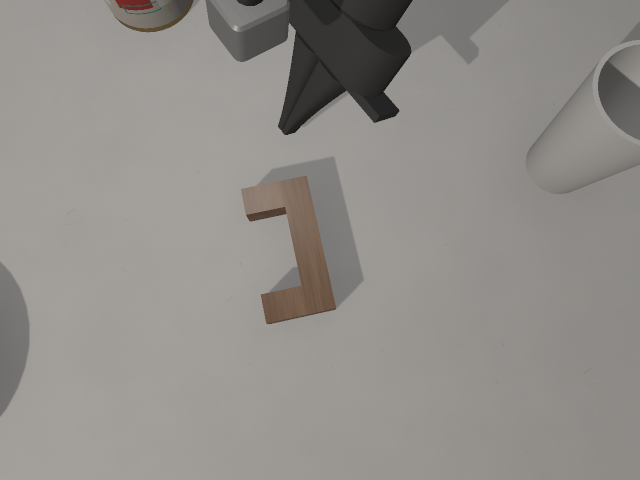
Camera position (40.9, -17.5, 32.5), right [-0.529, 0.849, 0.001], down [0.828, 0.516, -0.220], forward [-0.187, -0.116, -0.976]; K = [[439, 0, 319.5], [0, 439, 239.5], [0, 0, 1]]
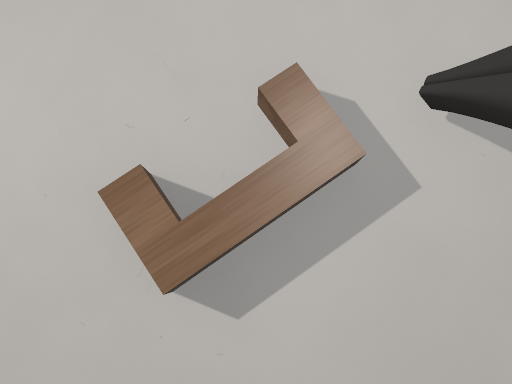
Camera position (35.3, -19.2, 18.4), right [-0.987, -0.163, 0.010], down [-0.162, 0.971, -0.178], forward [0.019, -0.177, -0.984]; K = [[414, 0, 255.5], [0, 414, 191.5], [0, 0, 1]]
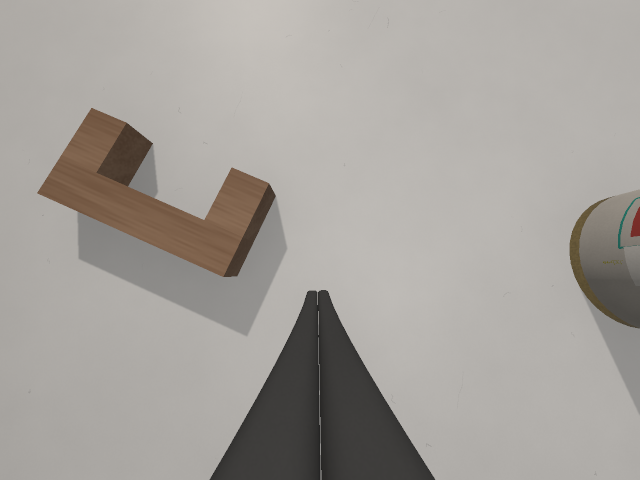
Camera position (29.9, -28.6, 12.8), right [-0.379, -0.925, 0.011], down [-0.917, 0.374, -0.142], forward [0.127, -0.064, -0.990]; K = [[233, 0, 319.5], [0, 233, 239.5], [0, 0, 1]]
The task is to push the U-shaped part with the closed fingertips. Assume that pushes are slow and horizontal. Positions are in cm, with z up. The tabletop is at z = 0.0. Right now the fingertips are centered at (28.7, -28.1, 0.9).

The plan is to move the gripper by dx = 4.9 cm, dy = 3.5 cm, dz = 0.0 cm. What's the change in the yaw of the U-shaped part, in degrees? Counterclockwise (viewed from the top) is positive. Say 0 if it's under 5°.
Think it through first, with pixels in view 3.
The push goes from (317, 299) to (218, 236).
In view 3, it goes mostly left.
The center of mass is at (161, 203).
The push's line passes through the center of mass.
Pushing left, through the center of mass, slides it with almost no turn.
Answer: 0
